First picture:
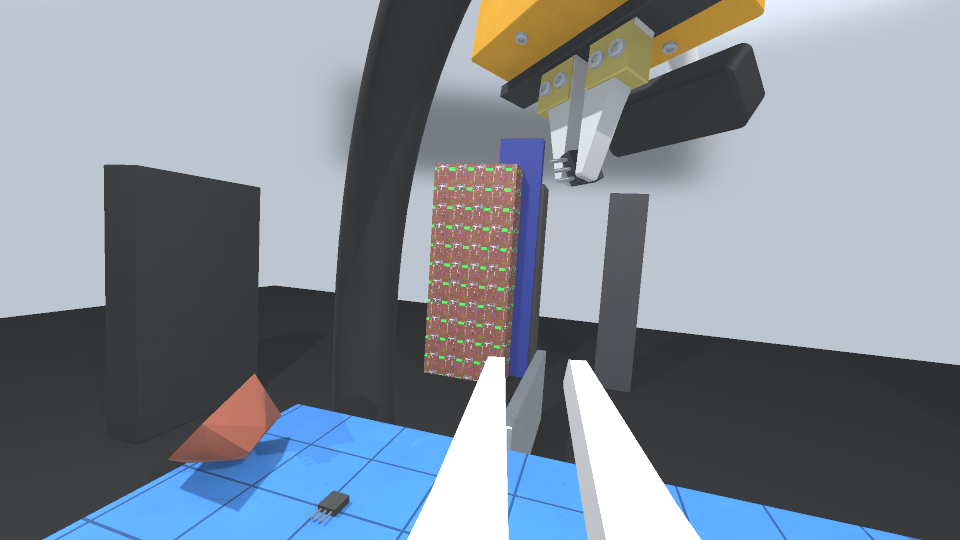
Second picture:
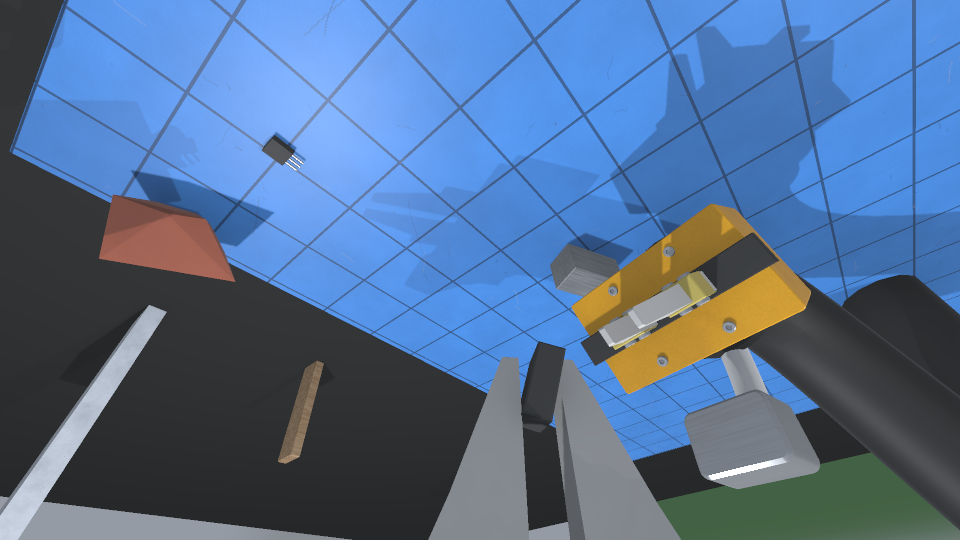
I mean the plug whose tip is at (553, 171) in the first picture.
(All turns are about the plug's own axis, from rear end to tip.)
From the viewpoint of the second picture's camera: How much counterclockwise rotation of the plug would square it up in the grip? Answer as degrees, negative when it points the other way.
14
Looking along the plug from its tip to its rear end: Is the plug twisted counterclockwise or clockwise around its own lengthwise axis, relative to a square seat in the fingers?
Counterclockwise
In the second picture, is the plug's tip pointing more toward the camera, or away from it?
Away
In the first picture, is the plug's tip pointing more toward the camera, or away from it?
Toward
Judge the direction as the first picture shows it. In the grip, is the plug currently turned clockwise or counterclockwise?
Counterclockwise
